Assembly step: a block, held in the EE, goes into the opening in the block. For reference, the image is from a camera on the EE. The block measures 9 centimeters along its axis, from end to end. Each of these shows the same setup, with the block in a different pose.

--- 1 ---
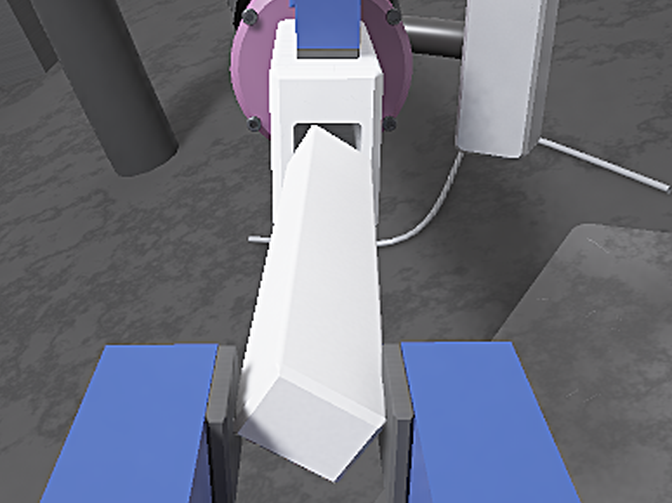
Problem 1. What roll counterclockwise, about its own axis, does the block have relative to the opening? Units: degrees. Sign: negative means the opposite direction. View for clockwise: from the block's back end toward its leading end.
-31.7

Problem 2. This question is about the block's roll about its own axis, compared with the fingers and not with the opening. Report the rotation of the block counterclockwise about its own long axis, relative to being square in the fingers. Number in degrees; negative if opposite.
-31.7
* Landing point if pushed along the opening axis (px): [327, 142]
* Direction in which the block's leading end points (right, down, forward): [0.03, -0.46, 0.89]

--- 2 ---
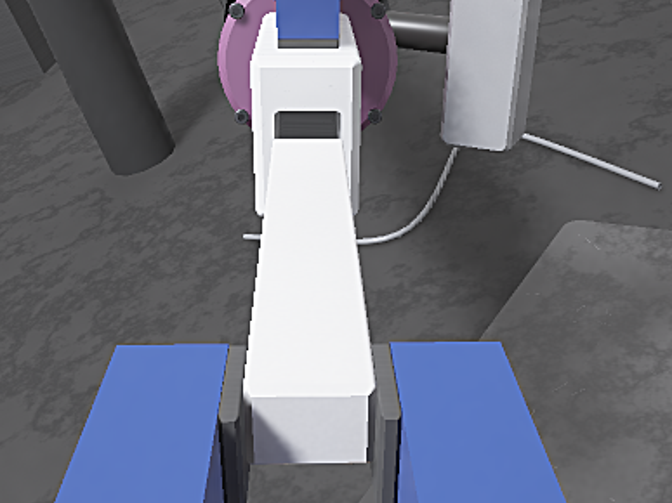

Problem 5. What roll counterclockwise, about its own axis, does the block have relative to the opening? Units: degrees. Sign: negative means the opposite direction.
0.0

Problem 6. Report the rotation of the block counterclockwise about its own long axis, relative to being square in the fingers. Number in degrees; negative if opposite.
0.0
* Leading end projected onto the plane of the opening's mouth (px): [307, 136]
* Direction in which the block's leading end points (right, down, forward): [-0.03, -0.46, 0.89]
